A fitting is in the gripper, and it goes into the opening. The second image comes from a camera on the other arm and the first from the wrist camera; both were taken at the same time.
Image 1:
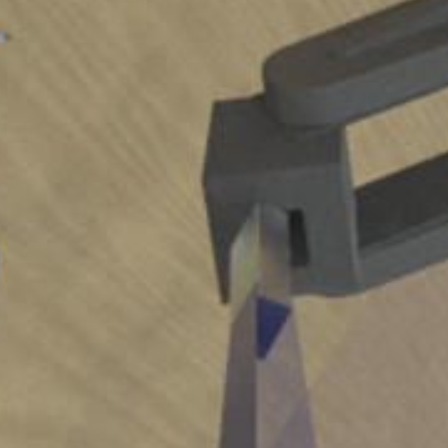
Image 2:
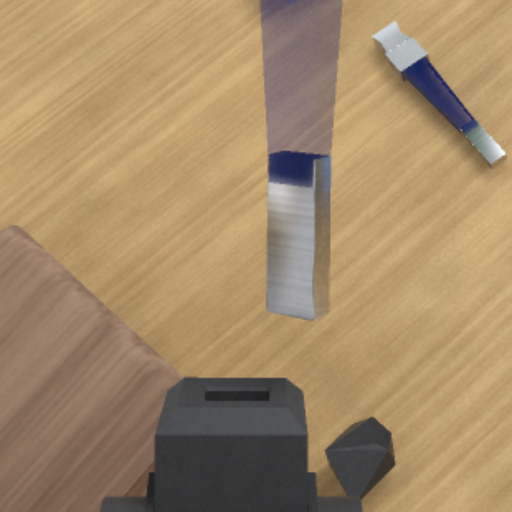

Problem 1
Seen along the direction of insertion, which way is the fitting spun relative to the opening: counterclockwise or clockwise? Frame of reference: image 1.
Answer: It's spun clockwise.
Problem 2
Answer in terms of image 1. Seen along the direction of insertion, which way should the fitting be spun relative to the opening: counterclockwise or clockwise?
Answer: It should be spun counterclockwise.
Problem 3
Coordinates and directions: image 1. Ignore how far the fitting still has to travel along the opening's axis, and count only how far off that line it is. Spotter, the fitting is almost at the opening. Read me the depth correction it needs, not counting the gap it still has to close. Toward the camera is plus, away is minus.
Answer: -6 mm
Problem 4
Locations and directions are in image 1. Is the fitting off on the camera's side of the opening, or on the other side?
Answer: the camera's side
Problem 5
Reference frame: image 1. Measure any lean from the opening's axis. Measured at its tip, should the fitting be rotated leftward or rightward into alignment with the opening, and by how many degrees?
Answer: Rightward, 3.2°
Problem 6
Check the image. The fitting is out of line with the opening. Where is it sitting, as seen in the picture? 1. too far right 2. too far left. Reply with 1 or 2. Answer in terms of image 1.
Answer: 2
